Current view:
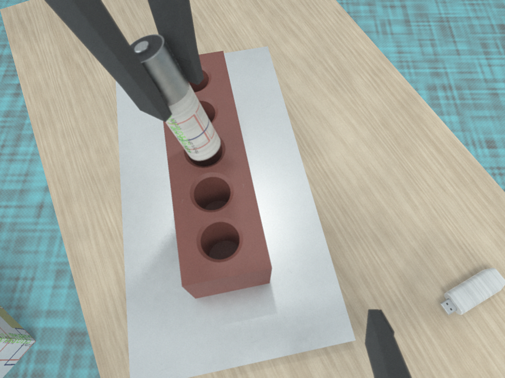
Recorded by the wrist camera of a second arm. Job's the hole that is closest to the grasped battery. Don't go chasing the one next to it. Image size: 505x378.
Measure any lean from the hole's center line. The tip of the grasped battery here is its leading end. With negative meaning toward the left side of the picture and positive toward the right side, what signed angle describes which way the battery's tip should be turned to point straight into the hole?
-13°

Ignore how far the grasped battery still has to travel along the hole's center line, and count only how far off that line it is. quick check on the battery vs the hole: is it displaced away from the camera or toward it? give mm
toward the camera, 1.6 mm

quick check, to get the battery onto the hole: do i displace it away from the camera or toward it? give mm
away from the camera, 1.6 mm

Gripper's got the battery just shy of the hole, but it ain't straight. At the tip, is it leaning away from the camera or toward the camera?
Toward

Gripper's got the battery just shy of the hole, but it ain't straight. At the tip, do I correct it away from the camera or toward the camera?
Away
